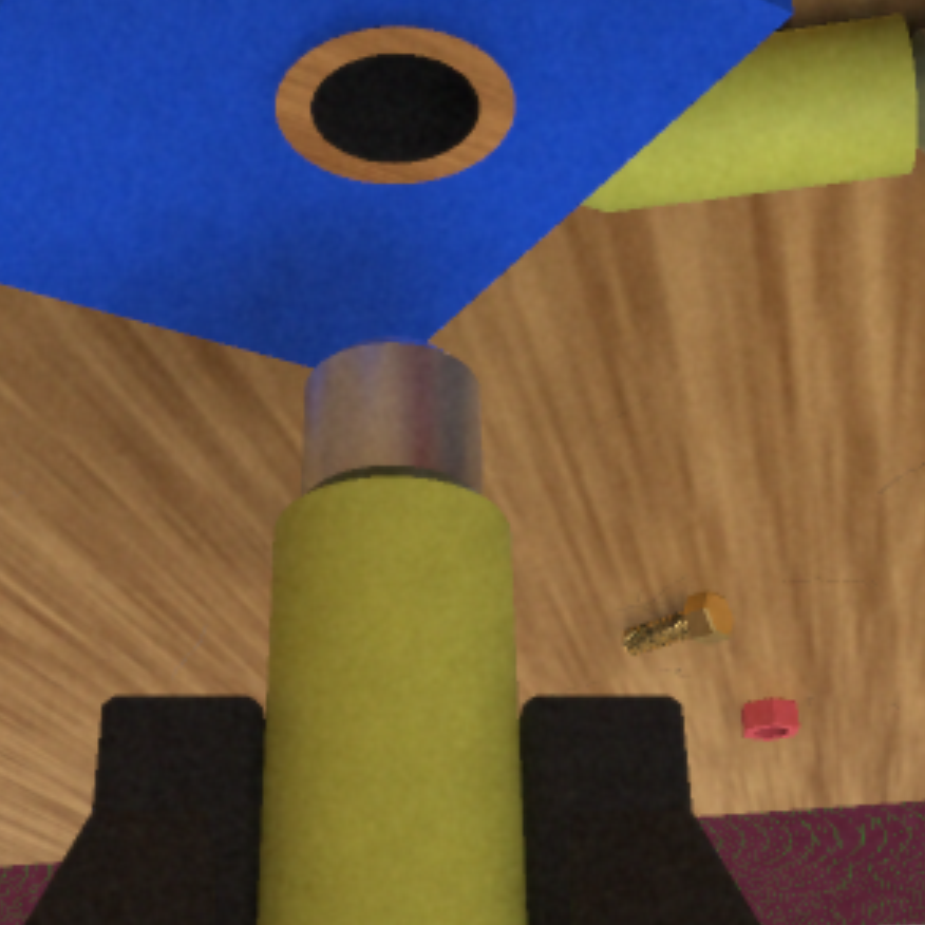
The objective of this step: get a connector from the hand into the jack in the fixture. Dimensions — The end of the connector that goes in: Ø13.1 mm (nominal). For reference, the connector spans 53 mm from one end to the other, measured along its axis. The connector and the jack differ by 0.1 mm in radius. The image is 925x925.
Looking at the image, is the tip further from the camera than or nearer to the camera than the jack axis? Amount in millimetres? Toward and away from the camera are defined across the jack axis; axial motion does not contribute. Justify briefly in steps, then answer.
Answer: Tip at (392, 371), jack at (395, 110)
Gap along the axis ≈ 21.3 mm
Pushed straight in, it lands at (389, 142)
Its miss has a component of 31.6 px further from the camera
Scale that way ≈ 8.08 px/mm
Offset = 31.6 / 8.08 = 3.9 mm
=> Further, 3.9 mm
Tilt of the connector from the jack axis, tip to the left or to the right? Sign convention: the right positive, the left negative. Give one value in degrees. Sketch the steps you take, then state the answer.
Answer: Tip at (392, 371)
30 mm back along its center line: (392, 751)
If it were straight, that would be at (396, 761)
The difference has a component of 3.9 px to the left
At about 15.08 px/mm, that's 3.9 / 15.08 = 0.3 mm
Its back end leans asin(0.3 / 30) = 1° that way, so its tip points to the right
=> +1
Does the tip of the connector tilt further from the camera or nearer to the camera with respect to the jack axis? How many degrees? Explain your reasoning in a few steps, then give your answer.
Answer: Tip at (392, 371)
30 mm back along its center line: (392, 751)
If it were straight, that would be at (396, 761)
The difference has a component of 9.4 px nearer to the camera
At about 4.18 px/mm, that's 9.4 / 4.18 = 2.2 mm
Its back end leans asin(2.2 / 30) = 4° that way, so its tip points further from the camera
=> Further, 4 degrees
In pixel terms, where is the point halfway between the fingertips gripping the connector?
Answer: (392, 723)
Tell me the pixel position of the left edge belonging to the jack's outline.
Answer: (310, 111)
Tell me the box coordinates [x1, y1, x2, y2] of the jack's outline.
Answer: [310, 53, 479, 163]
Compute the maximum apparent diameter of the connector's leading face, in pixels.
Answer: 121 px
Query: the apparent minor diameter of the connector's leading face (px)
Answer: 68 px
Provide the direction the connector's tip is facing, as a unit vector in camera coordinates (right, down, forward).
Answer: [0.00, -0.87, 0.49]
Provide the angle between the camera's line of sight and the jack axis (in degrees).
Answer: 51 degrees
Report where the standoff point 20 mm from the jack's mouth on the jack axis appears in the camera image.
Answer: (398, 329)
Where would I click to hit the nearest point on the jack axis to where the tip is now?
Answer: (398, 344)
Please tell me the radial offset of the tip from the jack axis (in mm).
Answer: 3.9 mm
